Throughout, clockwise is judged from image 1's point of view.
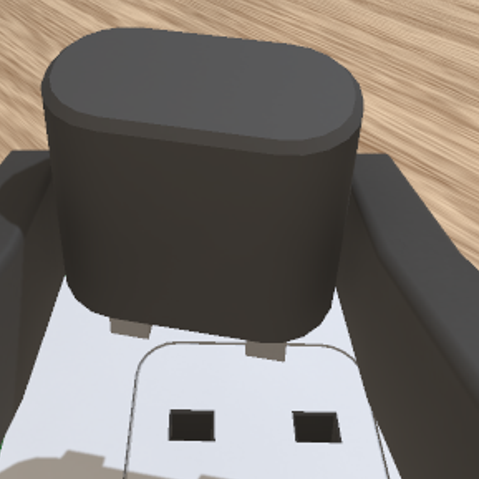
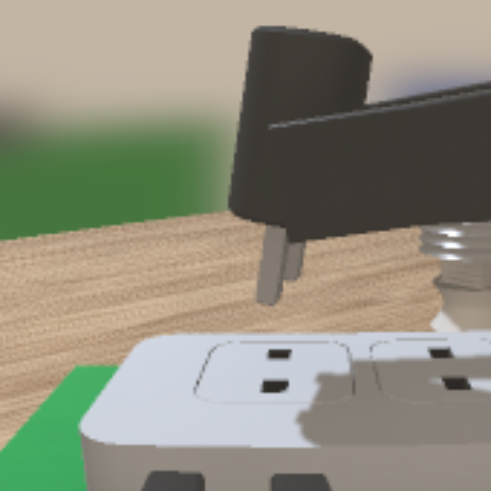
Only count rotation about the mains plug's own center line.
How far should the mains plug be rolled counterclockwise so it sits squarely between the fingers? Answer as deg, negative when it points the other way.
10

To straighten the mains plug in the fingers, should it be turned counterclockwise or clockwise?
counterclockwise
